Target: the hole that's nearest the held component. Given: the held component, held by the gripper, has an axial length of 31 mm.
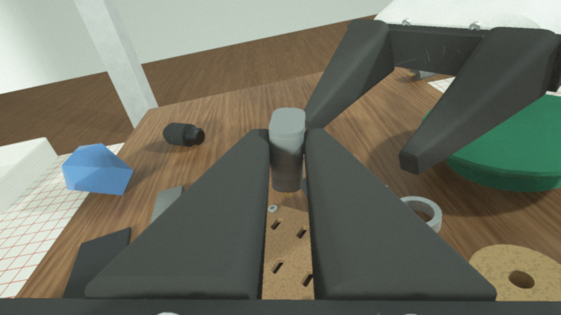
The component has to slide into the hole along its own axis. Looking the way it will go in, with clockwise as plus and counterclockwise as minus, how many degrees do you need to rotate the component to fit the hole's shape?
+26°

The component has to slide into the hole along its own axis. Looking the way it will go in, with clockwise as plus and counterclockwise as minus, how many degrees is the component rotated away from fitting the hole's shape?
-26°

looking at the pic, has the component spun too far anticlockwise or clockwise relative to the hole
anticlockwise

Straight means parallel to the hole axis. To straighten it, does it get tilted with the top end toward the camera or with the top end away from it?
Top away

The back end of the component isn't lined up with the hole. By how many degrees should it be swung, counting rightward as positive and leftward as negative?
-9°

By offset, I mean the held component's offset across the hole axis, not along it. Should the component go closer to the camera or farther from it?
Closer
